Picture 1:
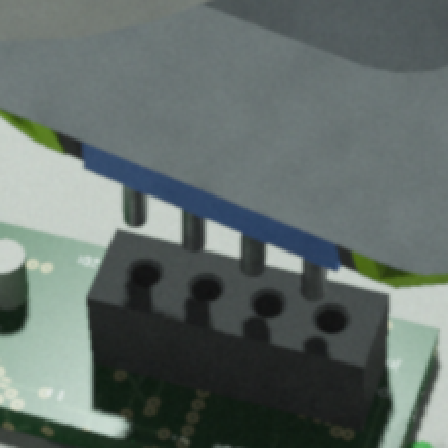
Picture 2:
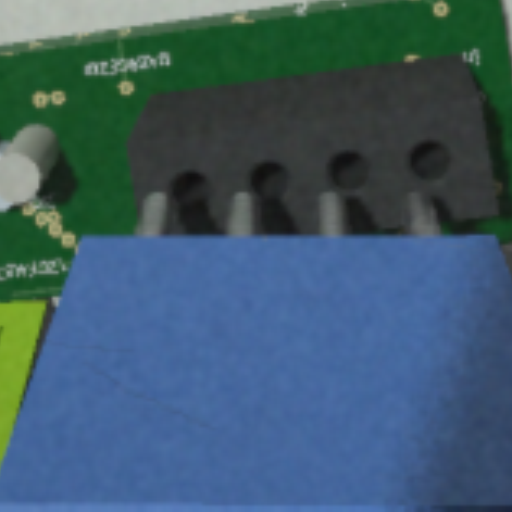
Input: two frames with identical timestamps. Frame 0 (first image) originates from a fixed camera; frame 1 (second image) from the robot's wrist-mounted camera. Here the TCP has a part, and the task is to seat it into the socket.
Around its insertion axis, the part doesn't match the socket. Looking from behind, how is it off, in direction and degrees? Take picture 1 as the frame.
Clockwise by 8.3°

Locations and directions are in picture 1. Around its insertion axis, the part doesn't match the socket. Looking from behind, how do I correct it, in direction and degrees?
Counter-clockwise by 8.3°

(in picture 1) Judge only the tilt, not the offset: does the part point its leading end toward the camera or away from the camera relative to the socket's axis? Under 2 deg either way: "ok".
Away

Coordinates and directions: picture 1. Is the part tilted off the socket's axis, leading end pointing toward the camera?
No

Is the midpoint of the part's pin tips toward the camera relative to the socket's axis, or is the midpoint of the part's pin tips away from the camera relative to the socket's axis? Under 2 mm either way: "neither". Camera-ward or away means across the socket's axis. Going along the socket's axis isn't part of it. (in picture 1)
neither

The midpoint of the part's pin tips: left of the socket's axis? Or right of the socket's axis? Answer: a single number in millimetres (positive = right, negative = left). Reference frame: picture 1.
-2

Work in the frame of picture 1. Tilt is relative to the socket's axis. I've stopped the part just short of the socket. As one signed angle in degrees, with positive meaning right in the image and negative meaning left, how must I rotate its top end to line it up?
-1.9°

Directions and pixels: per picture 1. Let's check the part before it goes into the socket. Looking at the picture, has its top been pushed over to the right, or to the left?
Right

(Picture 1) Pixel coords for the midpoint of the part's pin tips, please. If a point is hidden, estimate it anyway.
(223, 254)

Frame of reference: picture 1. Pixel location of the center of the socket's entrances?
(237, 295)

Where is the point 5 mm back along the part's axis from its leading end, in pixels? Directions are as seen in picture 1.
(223, 230)

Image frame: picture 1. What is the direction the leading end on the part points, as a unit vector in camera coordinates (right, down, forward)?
[0.03, 0.64, 0.77]

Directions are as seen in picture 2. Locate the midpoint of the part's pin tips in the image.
(286, 208)

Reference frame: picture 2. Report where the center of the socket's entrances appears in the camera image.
(309, 178)

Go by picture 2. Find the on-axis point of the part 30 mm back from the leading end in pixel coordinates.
(291, 456)

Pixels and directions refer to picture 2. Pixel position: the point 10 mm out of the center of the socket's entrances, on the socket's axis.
(306, 228)

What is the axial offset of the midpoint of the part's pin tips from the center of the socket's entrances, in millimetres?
7 mm

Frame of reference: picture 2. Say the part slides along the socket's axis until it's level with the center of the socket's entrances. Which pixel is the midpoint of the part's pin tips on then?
(290, 175)

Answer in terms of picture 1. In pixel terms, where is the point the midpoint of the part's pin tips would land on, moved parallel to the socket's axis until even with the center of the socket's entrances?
(224, 289)
